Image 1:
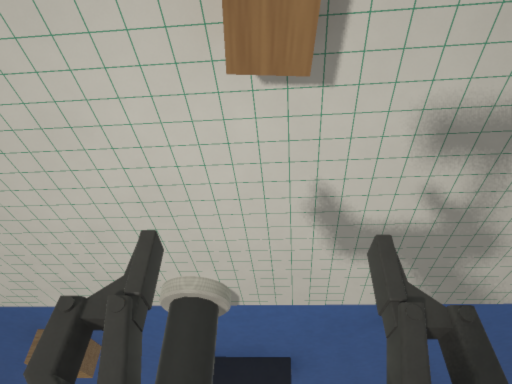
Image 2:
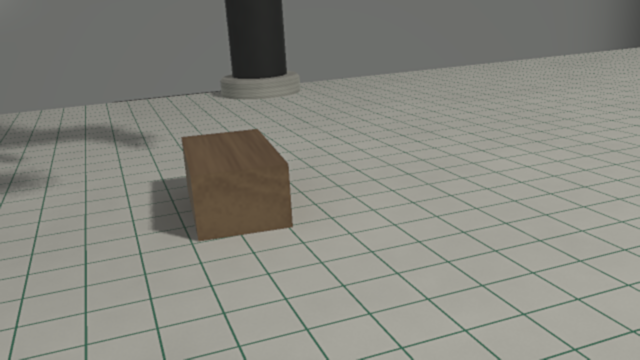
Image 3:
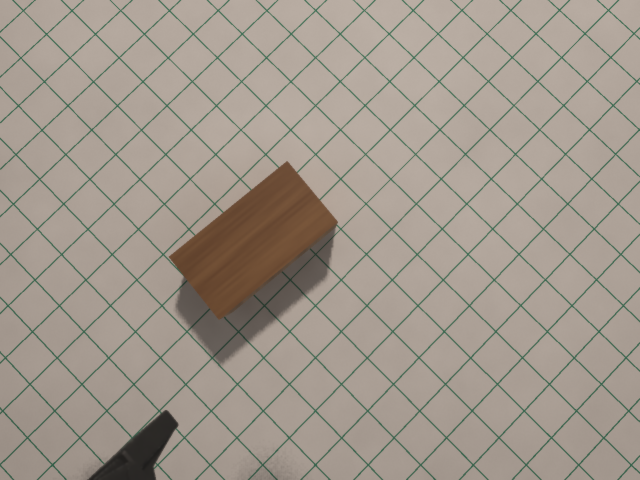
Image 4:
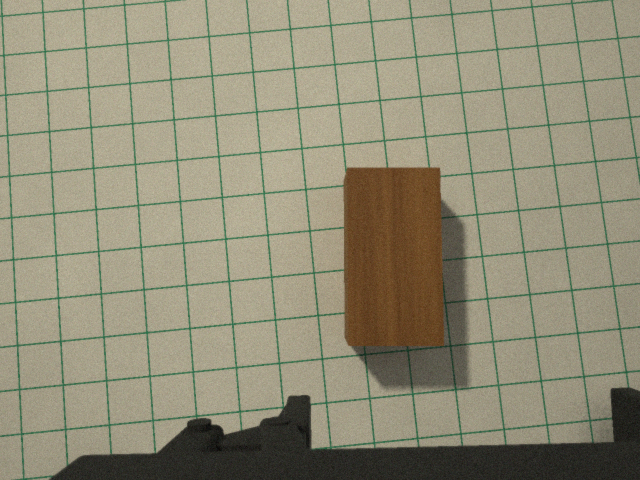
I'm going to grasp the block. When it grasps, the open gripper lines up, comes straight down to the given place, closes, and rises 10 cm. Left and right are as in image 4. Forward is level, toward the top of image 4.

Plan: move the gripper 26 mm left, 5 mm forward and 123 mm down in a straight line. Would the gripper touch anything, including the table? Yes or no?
Yes
